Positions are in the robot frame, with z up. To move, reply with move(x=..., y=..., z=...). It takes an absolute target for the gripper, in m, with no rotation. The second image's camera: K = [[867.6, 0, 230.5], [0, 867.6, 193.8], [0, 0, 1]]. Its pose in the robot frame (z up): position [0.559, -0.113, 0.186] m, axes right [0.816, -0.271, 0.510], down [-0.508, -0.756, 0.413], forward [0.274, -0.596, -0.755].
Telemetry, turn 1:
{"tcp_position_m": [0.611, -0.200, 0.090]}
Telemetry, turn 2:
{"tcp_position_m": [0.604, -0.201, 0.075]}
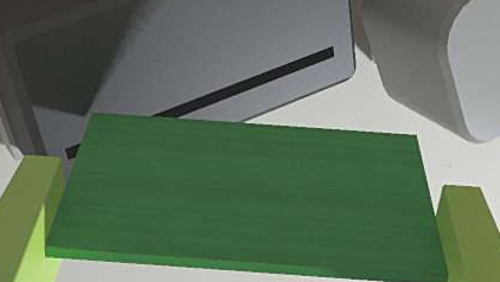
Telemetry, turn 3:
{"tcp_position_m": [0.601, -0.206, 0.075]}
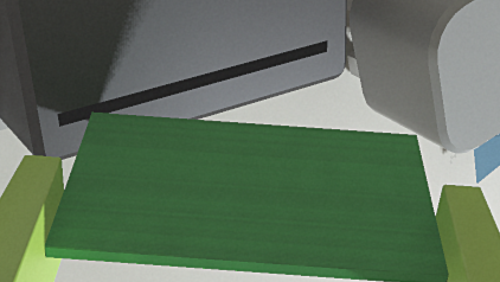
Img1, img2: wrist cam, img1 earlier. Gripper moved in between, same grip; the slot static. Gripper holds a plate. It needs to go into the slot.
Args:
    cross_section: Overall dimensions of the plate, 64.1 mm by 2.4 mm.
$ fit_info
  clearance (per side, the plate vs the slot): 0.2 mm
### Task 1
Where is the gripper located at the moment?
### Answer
[0.601, -0.206, 0.075]

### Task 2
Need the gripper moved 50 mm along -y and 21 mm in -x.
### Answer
move(x=0.580, y=-0.256, z=0.075)

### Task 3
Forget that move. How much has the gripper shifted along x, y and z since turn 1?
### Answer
[-0.010, -0.006, -0.015]
